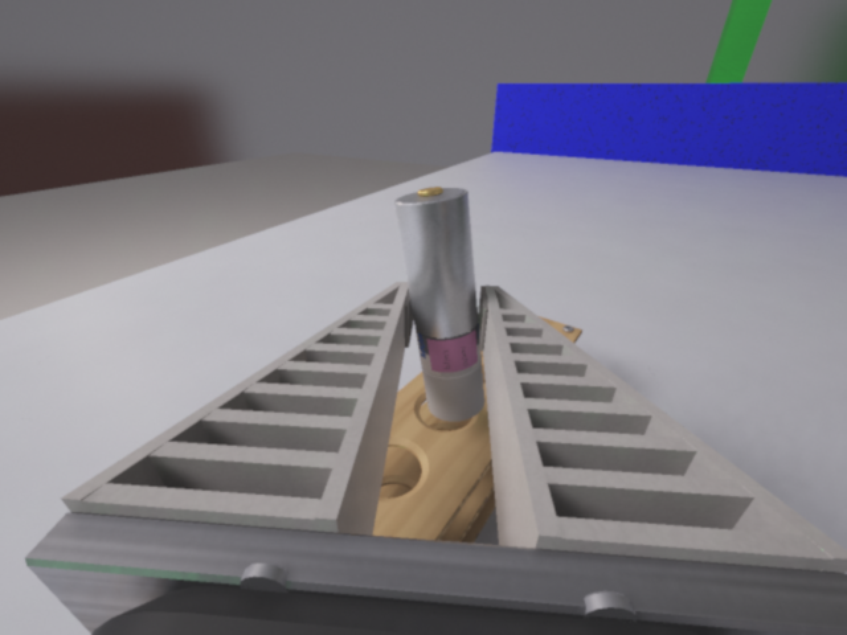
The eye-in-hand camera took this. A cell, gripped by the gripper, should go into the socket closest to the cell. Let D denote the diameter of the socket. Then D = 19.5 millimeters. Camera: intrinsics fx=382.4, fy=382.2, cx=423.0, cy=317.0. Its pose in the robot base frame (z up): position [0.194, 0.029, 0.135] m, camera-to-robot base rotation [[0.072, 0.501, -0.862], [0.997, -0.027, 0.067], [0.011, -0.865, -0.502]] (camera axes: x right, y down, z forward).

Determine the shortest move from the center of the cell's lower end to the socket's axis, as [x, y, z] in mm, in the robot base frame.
[-10.6, -1.4, 0.0]

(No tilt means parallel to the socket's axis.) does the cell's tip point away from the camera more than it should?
no

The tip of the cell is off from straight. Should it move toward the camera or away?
away

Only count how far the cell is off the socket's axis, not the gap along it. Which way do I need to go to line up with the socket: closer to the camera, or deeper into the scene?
Deeper into the scene.

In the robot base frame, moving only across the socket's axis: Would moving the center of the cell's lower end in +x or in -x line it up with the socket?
-x

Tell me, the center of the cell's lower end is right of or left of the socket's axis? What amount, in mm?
3.2 mm right

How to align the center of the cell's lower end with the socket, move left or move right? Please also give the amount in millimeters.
3.2 mm left

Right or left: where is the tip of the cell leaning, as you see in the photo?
right

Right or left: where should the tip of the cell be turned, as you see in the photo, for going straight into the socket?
left

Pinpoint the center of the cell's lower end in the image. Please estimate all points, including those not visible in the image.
x=456, y=402

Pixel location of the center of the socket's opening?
x=446, y=408

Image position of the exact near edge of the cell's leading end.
x=455, y=422

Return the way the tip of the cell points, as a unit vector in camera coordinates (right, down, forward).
[0.13, 0.89, 0.44]

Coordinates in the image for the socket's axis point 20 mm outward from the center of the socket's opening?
x=448, y=363

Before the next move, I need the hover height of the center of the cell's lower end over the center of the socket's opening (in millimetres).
12.4

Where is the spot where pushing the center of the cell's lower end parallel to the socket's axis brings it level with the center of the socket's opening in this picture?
x=454, y=430
